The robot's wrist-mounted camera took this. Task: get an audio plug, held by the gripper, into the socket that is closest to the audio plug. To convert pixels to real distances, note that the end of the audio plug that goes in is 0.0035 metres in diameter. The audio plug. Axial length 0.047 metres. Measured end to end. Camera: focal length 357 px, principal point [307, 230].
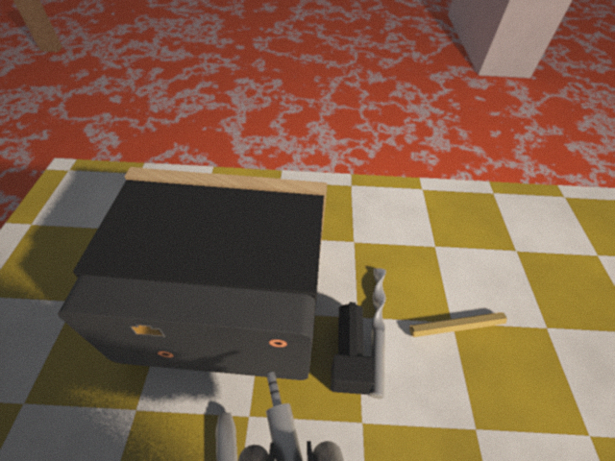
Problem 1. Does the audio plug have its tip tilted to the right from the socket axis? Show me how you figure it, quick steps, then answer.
Tip at [270, 372]
30 mm back along its center line: [288, 454]
If it were straight, that would be at [258, 458]
The difference has a component of 29.4 px to the right
At about 2.78 px/mm, that's 29.4 / 2.78 = 10.6 mm
Its rear end leans asin(10.6 / 30) = 21° that way, so its tip points to the left
Answer: No

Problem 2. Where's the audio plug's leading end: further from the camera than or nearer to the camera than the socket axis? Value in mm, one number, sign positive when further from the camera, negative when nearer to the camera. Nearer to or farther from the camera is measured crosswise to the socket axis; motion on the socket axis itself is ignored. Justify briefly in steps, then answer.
Tip at [270, 372], socket at [278, 343]
Gap along the axis ≈ 12.1 mm
Pushed straight in, it lands at [274, 343]
Its miss has a component of 0.6 px further from the camera
Scale that way ≈ 0.87 px/mm
Offset = 0.6 / 0.87 = 0.7 mm
Answer: 0.7

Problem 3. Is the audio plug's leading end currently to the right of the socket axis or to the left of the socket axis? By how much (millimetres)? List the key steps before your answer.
Tip at [270, 372], socket at [278, 343]
Gap along the axis ≈ 12.1 mm
Pushed straight in, it lands at [274, 343]
Its miss has a component of 3.6 px to the left
Scale that way ≈ 2.32 px/mm
Offset = 3.6 / 2.32 = 1.6 mm
Answer: 1.6 mm left

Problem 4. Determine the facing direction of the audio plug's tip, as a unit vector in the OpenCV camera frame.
[-0.27, -0.76, 0.59]

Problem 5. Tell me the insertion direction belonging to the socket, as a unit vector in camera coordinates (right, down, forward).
[0.08, -0.77, 0.63]

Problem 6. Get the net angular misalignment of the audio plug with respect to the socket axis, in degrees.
21
